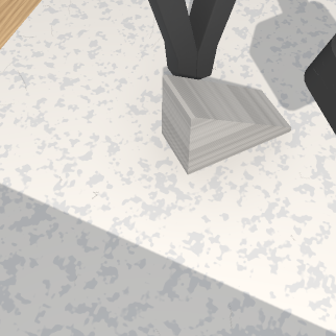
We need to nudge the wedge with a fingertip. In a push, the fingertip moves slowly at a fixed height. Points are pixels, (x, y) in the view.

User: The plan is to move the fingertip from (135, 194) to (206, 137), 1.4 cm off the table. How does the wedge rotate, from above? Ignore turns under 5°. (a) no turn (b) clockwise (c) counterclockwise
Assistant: c
